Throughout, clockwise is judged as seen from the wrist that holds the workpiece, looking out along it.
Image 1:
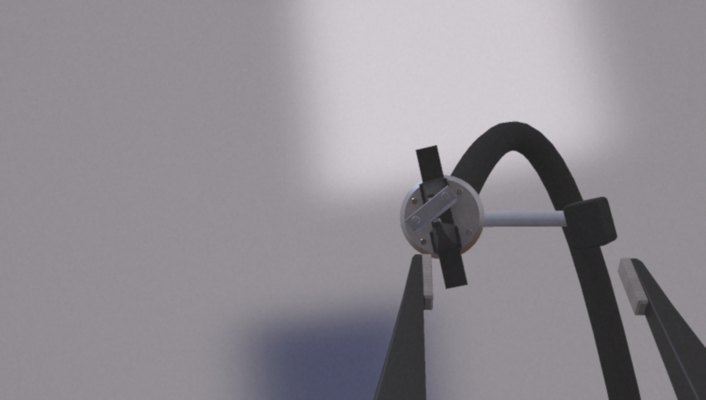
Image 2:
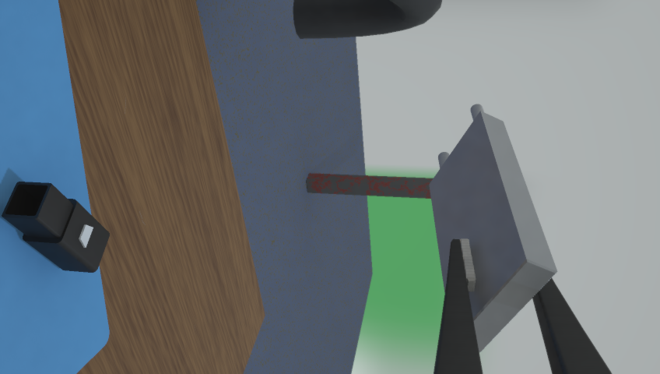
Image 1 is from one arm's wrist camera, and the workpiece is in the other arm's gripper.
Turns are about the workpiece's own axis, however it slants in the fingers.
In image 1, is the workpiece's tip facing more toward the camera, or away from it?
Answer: Toward
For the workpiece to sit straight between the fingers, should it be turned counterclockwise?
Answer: Yes
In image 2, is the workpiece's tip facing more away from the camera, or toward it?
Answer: Away
